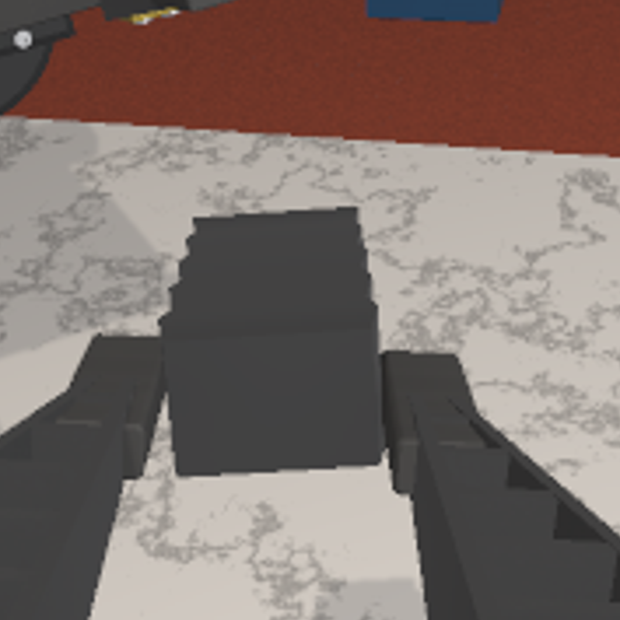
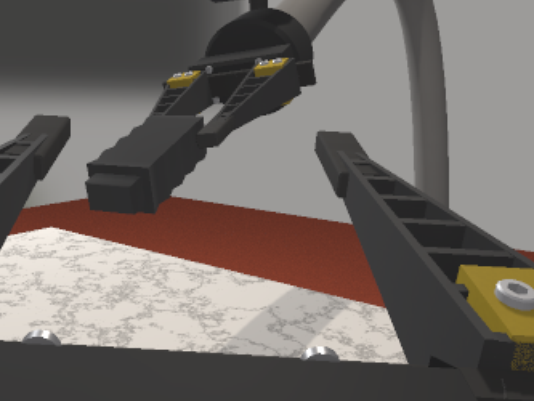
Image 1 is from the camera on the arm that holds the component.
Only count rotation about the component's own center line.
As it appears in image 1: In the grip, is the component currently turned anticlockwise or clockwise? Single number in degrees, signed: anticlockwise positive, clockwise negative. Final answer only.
7

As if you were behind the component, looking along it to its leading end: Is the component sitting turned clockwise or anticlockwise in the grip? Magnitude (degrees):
Anticlockwise, 7 degrees

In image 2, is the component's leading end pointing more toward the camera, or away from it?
Toward
